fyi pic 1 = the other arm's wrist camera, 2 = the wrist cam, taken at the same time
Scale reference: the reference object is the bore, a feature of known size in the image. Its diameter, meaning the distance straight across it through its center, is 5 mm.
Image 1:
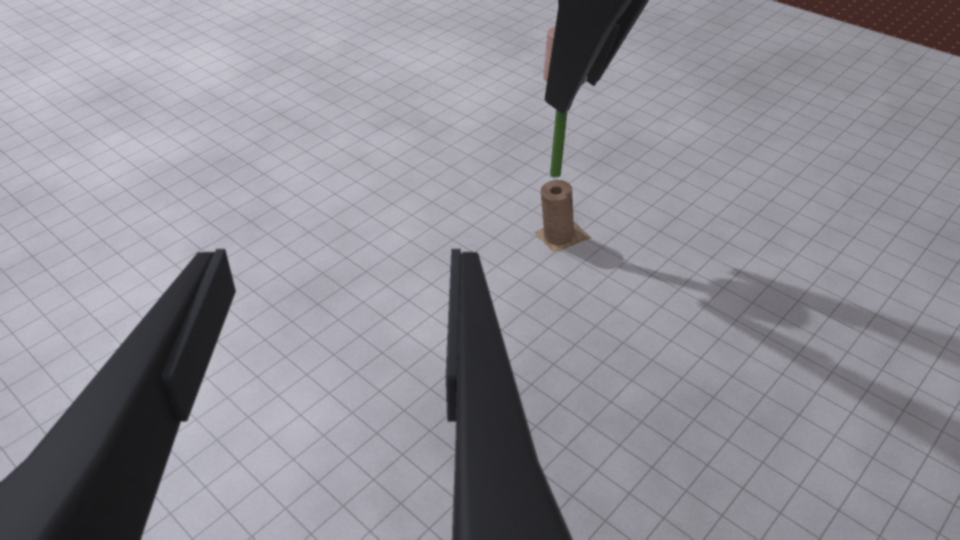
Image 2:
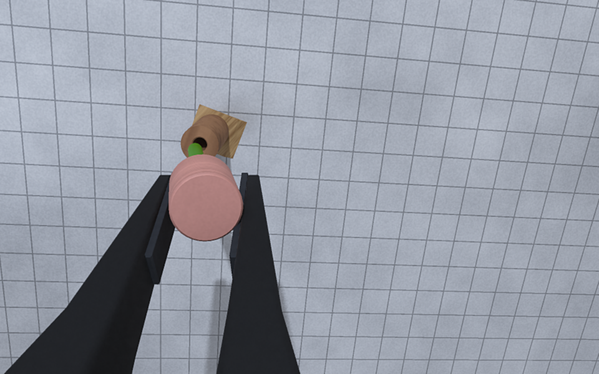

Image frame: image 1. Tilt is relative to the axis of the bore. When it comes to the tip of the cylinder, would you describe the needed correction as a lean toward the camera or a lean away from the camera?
Away
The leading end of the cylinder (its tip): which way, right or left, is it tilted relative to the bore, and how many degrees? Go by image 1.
Left, 8°
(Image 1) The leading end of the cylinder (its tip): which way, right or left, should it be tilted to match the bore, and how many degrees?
Right, 8°
